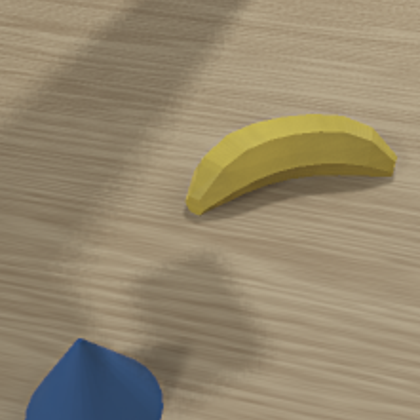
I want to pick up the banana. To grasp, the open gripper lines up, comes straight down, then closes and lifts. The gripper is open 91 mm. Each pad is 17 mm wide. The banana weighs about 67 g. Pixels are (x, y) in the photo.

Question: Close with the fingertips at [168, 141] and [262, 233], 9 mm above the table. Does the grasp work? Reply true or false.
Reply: true
